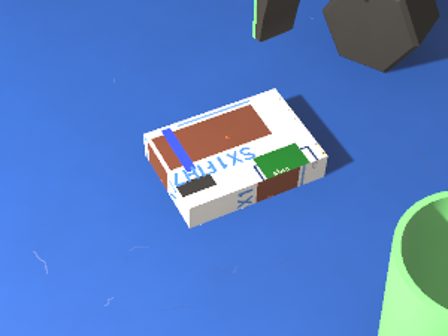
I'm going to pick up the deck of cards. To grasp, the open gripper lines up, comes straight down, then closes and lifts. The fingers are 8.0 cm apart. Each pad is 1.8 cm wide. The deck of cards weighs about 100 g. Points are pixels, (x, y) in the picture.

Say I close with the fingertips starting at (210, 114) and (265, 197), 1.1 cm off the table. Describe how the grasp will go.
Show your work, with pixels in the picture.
Way in: clear.
The fingers overlap it by 0.8 cm from their tips.
Width at the pads: 6.8 cm
Once gripped, the pads press on it head-on.
Weight: about 100 g
Center of mass: (234, 155), 0.1 cm horizontally from the middle of where it's gripped
The pads can hold that.
Answer: It's held firmly, and lifts cleanly.
